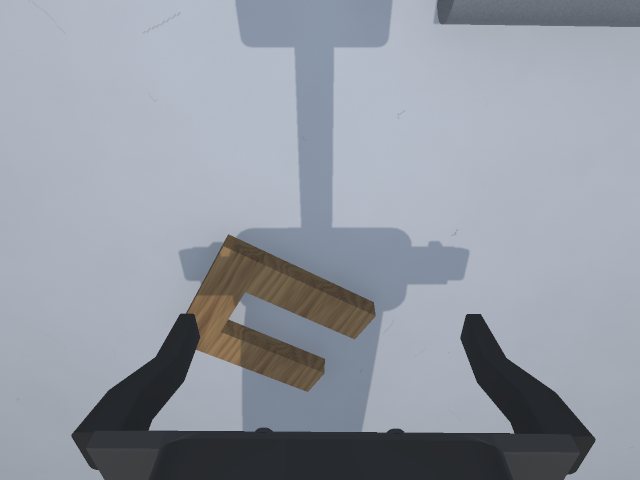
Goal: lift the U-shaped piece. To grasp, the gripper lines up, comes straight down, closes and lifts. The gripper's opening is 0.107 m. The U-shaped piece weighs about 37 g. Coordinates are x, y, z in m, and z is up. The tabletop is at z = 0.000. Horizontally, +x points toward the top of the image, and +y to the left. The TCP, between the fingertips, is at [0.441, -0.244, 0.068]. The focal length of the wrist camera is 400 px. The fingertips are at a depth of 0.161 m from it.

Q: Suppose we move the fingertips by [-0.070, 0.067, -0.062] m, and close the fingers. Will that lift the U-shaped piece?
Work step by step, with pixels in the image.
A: Open fingertips: [137, 335] and [306, 335]
Their height above the table: 0.006 m
Way in: clear.
The fingers overlap it by 0.006 m from their tips.
Width at the pads: 0.056 m
Once gripped, the pads press on it about 20° from head-on.
Weight: about 37 g
Center of mass: [263, 318], 0.034 m horizontally from the middle of where it's gripped
The pads can hold that.
Answer: Yes.

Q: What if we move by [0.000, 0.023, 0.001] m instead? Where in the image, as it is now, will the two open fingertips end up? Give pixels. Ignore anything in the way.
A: [138, 328] and [404, 328]

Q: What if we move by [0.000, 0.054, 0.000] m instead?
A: [65, 324] and [327, 325]
